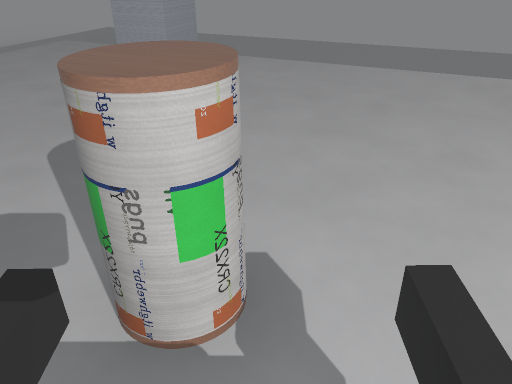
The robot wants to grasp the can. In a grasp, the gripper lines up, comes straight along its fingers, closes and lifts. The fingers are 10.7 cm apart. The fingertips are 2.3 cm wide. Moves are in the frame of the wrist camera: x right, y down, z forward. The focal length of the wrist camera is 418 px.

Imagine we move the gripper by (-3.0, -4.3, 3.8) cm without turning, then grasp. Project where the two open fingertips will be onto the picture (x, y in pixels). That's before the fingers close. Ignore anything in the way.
(33, 166) and (294, 163)

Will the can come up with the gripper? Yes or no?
Yes
